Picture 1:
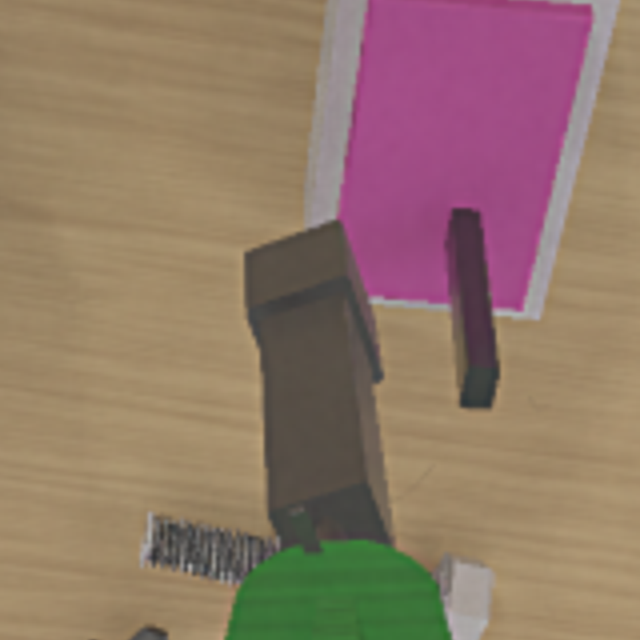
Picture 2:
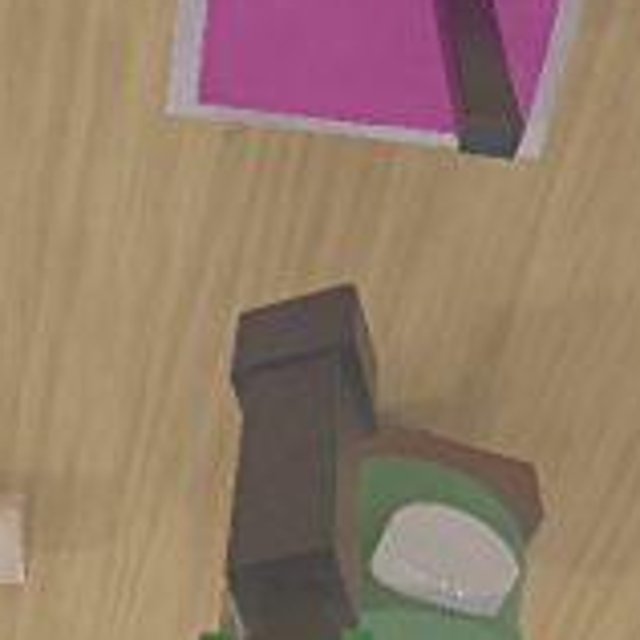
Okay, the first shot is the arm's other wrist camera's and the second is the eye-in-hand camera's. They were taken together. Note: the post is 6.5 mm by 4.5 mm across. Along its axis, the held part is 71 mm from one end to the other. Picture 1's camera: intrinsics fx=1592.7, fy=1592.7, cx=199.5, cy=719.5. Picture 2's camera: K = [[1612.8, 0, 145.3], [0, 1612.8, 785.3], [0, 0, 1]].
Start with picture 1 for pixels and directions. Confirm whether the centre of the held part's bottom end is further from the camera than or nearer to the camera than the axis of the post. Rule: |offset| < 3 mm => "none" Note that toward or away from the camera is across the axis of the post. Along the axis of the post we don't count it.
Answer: Nearer

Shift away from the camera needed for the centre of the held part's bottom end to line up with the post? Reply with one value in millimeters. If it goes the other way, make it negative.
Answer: 20.3

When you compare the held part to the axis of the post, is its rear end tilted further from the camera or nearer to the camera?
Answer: Nearer

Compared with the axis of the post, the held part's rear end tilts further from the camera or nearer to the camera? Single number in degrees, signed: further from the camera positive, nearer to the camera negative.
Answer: -3

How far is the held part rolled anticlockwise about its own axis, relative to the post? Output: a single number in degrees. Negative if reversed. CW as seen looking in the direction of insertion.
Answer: 25

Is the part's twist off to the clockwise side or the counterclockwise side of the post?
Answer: counterclockwise

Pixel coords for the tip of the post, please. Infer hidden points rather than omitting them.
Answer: (479, 388)

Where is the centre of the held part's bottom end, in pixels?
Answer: (310, 286)

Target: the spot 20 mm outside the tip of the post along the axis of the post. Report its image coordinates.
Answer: (489, 483)

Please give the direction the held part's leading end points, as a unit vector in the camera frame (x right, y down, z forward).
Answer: [0.01, -0.68, 0.74]

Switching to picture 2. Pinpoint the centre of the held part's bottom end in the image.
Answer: (309, 343)

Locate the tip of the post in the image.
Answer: (491, 137)

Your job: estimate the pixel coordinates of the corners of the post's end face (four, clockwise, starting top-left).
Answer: (466, 113), (526, 120), (515, 160), (456, 153)

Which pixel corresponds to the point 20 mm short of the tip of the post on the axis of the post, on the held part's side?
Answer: (510, 226)

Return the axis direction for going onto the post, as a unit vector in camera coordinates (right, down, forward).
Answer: [0.05, -0.72, 0.69]

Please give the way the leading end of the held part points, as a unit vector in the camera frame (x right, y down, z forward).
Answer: [0.11, -0.68, 0.73]

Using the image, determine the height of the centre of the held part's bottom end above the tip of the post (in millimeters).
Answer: 6.4 mm

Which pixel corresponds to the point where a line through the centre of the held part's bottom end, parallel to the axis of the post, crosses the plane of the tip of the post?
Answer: (308, 314)

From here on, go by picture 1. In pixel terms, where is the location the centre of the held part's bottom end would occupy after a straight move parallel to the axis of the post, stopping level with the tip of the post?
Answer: (310, 258)

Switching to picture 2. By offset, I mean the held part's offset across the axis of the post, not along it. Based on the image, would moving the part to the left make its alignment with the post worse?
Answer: Yes

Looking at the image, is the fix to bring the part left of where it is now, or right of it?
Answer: The fix is to bring it right.
